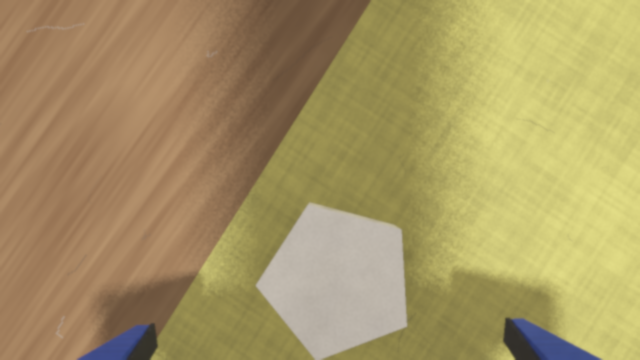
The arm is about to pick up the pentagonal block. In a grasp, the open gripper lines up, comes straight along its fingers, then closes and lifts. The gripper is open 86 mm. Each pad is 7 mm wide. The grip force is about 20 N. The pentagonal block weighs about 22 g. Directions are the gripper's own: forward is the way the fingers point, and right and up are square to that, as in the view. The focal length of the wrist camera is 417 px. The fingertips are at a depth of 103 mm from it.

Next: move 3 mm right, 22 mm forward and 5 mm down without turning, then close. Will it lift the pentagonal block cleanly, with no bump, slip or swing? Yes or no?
No

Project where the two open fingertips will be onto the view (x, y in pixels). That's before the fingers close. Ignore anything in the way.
(195, 304) and (481, 299)

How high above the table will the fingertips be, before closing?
23 mm
